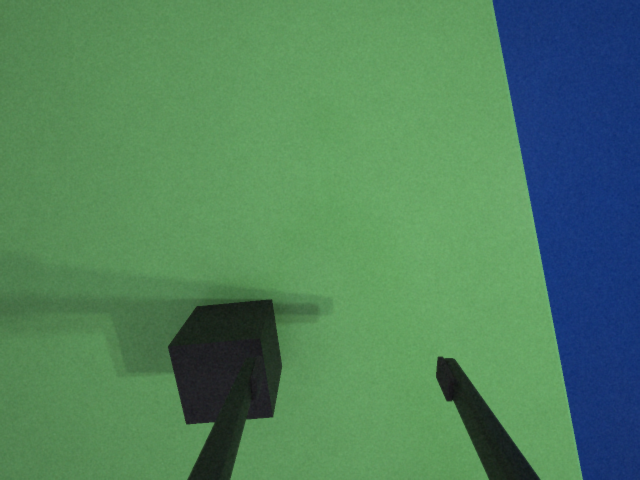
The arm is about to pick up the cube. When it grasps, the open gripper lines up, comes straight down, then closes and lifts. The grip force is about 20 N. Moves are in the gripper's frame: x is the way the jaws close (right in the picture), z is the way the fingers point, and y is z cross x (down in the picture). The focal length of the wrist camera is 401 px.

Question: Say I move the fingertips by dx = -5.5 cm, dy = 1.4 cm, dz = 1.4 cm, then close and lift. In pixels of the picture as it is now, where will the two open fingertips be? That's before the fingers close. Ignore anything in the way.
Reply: (147, 374) and (302, 375)

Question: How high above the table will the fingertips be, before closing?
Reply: 3.4 cm

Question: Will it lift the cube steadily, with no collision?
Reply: Yes

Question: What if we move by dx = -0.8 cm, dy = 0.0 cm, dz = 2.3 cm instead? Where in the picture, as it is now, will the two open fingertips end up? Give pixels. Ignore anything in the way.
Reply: (254, 336) and (406, 337)
